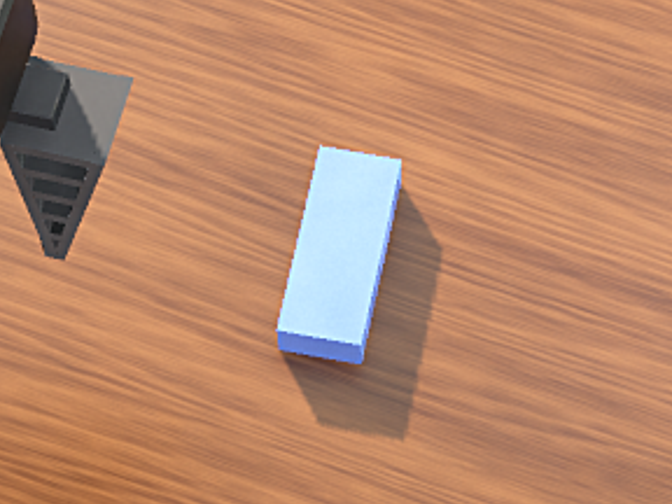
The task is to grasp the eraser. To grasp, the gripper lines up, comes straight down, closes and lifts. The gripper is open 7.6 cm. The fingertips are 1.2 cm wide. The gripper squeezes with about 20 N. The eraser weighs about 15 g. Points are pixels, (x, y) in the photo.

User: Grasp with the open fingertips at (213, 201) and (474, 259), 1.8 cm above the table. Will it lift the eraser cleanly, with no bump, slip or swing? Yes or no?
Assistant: No
